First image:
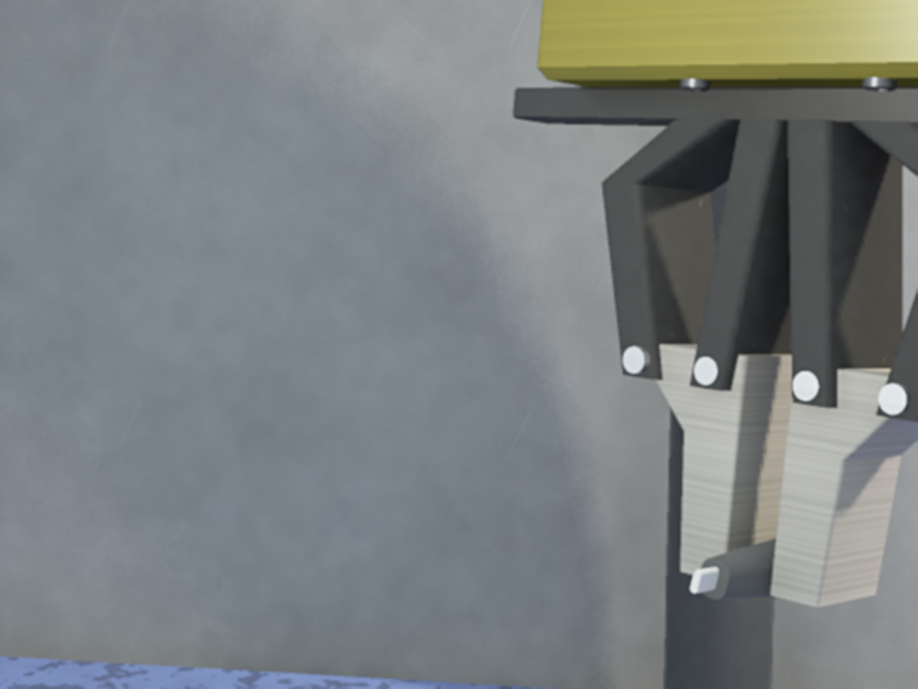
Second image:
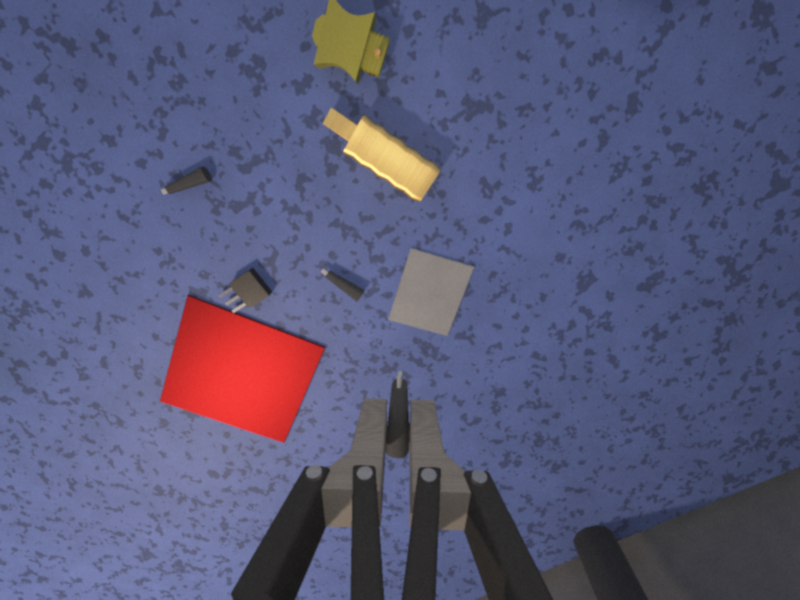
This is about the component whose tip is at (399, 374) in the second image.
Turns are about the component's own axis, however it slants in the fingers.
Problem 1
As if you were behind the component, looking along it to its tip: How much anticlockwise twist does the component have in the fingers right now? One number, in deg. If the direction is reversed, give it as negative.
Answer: 10
